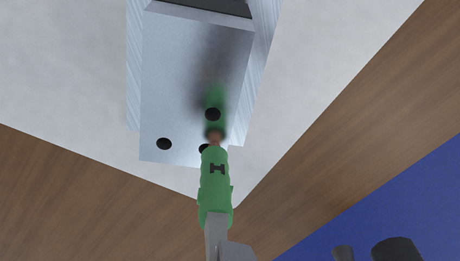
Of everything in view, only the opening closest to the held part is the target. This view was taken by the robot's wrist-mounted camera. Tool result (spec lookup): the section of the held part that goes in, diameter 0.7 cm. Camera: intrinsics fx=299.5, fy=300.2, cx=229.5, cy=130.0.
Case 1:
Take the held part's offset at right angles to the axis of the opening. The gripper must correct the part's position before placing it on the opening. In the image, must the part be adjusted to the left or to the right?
To the left

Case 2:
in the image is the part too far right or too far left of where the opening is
too far right

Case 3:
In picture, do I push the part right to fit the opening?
No

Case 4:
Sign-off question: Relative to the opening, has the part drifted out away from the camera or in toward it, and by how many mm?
In toward the camera, 1.9 mm

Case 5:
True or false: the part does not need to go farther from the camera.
False

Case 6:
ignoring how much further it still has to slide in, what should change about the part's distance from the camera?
make it farther

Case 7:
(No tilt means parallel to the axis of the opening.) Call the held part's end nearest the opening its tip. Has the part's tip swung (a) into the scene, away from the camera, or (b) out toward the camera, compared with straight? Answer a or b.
a

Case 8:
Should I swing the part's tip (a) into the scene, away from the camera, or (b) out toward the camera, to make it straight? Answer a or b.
b

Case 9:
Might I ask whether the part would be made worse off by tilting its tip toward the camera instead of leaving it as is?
No
